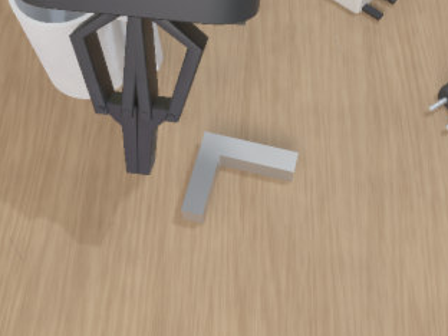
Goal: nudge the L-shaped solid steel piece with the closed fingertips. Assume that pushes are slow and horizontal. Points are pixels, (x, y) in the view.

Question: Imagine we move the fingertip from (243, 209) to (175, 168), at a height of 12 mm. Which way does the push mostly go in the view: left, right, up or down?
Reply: left

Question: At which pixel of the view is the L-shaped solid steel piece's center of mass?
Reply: (229, 168)

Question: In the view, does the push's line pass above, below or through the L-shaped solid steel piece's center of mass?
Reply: Below it

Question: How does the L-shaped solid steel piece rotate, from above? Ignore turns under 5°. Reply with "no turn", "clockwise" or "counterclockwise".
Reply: clockwise
